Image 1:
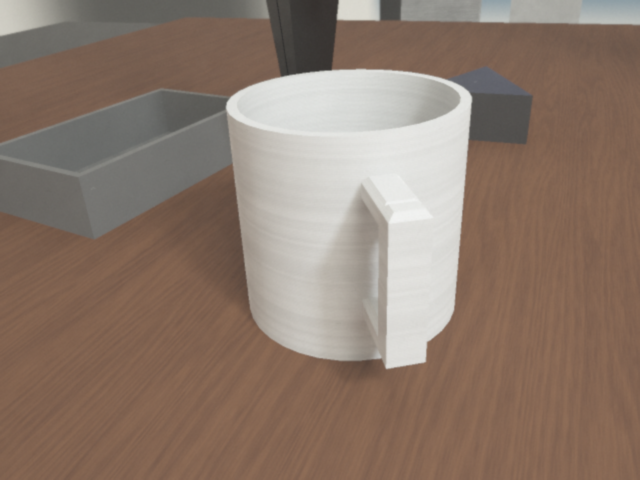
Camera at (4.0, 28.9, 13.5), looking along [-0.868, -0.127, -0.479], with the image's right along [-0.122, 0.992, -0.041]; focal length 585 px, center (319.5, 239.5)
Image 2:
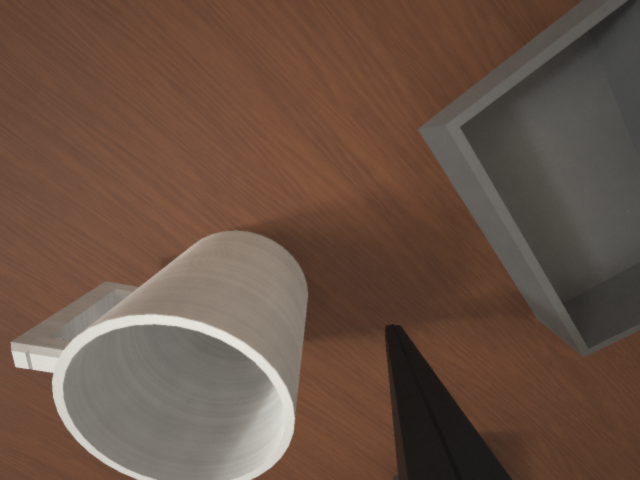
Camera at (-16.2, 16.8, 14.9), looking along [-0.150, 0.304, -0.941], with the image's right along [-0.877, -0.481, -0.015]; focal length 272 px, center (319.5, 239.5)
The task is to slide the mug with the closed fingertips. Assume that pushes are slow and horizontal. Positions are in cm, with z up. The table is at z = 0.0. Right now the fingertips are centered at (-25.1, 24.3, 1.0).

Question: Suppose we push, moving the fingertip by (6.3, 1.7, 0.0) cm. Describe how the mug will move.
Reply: It slides along with almost no turn.
